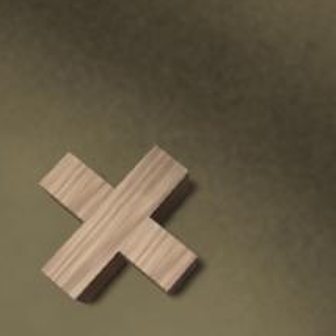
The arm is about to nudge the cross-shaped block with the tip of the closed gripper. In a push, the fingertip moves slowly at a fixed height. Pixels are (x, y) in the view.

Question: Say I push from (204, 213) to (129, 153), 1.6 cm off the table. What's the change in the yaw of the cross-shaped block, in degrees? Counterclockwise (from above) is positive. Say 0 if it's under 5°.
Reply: 42
